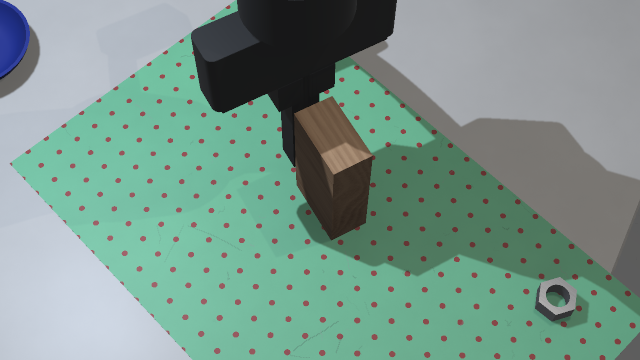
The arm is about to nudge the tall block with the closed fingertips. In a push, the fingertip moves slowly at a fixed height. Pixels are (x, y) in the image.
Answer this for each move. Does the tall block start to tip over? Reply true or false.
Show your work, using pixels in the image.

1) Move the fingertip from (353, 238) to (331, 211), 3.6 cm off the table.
Center of mass: (331, 171)
The push is 3.6 cm up, and the edge of the base is 2.8 cm past the center of mass.
Tipping takes table friction over about 0.8, and most tables have less.
Answer: false
